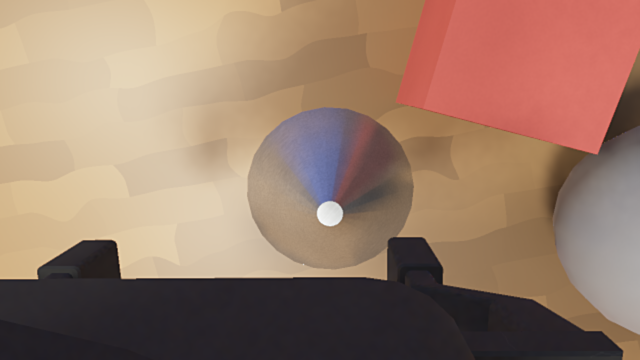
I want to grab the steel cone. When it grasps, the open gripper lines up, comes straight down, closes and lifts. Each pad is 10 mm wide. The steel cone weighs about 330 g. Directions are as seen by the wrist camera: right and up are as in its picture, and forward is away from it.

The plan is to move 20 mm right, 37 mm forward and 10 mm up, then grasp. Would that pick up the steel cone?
No.

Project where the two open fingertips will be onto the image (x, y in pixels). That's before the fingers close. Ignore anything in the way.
(223, 215) and (426, 213)

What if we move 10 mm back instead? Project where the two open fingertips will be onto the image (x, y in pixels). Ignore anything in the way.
(102, 269) and (393, 267)

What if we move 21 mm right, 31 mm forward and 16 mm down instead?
(222, 290) and (434, 288)

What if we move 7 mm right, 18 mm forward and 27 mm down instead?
(168, 337) and (399, 336)

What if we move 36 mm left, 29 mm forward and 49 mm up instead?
(55, 102) and (267, 98)

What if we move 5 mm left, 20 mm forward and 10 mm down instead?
(133, 280) and (361, 279)

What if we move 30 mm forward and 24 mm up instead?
(160, 176) and (373, 173)
